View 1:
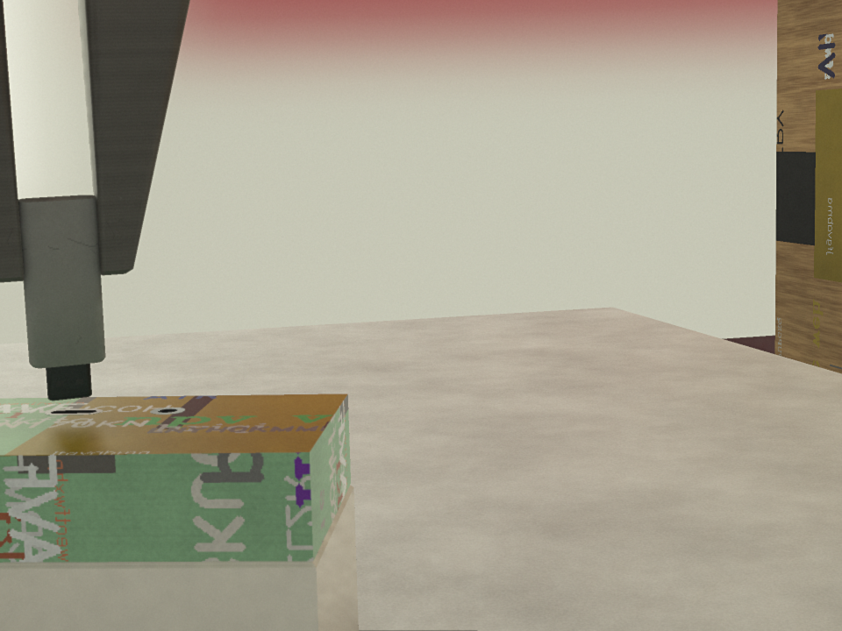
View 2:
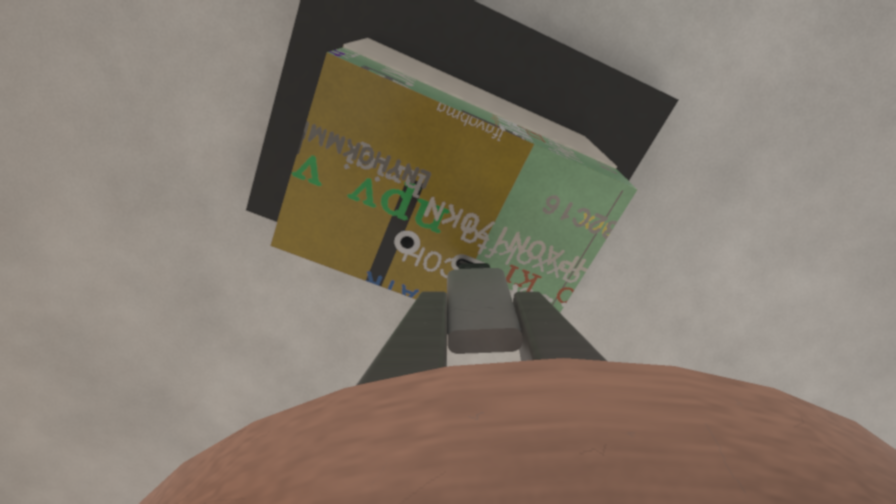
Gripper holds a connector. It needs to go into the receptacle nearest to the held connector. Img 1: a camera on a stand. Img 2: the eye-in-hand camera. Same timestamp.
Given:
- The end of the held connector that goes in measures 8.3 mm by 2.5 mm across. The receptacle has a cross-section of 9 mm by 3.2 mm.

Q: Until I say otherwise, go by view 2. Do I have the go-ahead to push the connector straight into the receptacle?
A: No. Tilt the connector's back end 7° further from the camera, pivoting on its leading end. Turn it 26° clockwise, as seen from its back end. Shift the connector 0.8 mm to the left and 1.6 mm further from the camera. Then slide it straight in.
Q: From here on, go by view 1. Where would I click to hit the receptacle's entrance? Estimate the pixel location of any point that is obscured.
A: [73, 412]
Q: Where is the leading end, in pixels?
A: [70, 397]
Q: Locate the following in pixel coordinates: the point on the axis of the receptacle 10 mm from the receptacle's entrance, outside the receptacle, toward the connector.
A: [70, 360]
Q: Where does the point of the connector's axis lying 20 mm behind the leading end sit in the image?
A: [63, 295]
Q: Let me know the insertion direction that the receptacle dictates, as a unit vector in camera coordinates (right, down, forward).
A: [0.03, 0.99, 0.13]
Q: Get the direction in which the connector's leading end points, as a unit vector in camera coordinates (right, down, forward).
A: [0.00, 0.97, 0.24]
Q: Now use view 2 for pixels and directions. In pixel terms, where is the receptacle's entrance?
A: [471, 267]
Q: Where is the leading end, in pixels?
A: [474, 267]
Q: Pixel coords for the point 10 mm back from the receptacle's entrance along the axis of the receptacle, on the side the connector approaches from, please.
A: [472, 285]
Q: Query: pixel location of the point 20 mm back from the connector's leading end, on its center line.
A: [478, 299]
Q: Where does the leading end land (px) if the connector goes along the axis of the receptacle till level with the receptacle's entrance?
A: [473, 261]
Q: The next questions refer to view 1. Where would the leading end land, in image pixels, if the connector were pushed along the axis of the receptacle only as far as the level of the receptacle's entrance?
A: [71, 413]
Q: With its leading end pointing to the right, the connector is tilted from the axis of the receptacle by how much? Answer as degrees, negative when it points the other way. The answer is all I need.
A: 0
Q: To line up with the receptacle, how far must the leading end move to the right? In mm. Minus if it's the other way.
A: 0.5
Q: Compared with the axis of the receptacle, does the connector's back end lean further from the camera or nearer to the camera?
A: nearer
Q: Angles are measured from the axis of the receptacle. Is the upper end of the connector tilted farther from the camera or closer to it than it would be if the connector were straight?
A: closer
